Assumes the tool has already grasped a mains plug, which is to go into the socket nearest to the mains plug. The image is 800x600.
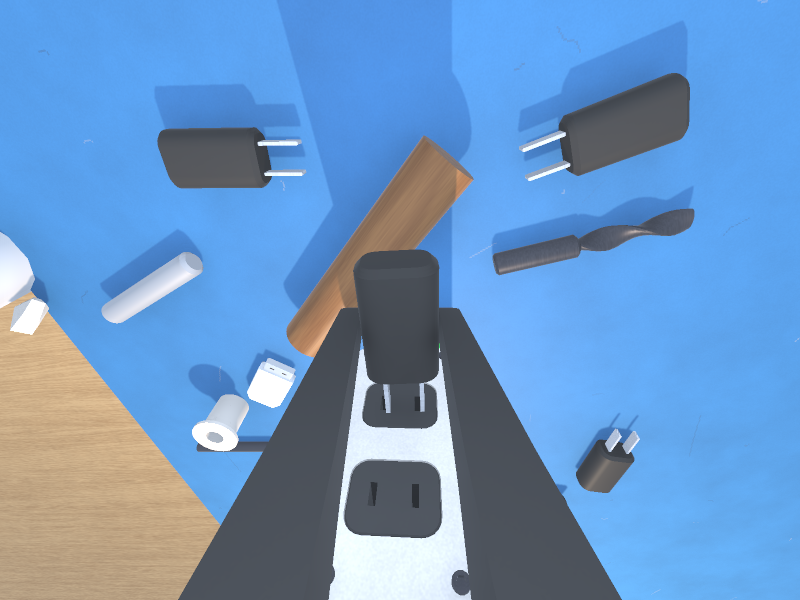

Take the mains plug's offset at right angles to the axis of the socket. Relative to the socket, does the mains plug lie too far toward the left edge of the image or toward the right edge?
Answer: It lies too far toward the right edge.
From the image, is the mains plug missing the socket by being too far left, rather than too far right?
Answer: No
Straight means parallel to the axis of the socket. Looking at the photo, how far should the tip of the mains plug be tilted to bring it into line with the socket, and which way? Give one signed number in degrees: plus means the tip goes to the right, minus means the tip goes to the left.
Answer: -2°
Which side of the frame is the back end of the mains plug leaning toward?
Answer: Left
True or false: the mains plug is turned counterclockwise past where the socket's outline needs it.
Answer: True
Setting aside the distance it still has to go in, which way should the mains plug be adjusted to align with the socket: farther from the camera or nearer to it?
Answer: Farther
